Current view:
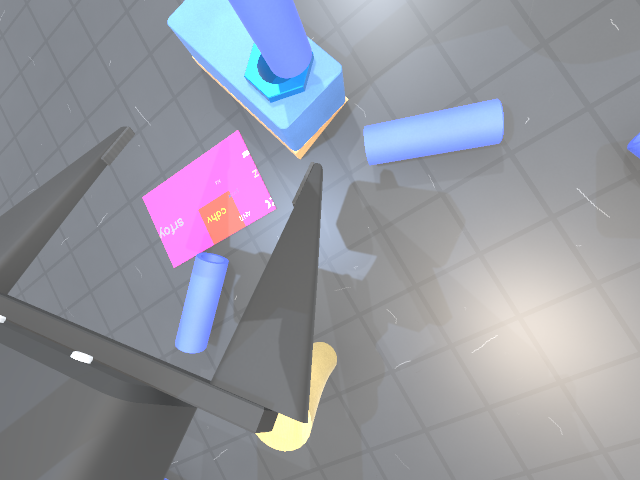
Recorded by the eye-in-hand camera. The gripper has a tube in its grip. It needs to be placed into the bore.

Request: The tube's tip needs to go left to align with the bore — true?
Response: Yes
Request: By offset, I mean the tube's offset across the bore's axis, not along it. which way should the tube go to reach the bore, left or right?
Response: left
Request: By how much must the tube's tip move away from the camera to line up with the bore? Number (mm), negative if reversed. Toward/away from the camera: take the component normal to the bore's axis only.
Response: 6
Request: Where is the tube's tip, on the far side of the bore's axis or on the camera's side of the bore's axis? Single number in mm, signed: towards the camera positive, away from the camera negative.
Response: 6
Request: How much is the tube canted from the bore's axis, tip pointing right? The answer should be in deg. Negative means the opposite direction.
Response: 5
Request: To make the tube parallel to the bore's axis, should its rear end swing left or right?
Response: Right
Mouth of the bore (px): [277, 63]
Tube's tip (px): [289, 56]
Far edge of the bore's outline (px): [270, 45]
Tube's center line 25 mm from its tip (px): [267, 11]
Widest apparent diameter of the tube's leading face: 47 px
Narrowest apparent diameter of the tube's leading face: 39 px
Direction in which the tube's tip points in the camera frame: [0.23, 0.10, 0.97]
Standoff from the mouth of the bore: 9 mm
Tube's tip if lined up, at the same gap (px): [272, 51]
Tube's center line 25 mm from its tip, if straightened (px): [274, 10]
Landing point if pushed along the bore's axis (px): [294, 69]
